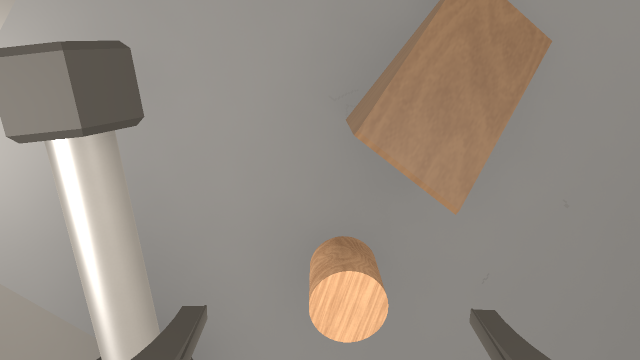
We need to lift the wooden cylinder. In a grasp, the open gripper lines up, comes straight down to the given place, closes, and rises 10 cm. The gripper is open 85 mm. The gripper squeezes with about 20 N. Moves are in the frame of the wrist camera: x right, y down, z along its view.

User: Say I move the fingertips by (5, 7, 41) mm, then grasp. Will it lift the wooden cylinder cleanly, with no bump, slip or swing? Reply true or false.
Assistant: true

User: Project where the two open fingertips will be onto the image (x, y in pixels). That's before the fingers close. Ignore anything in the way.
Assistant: (243, 299) and (448, 302)
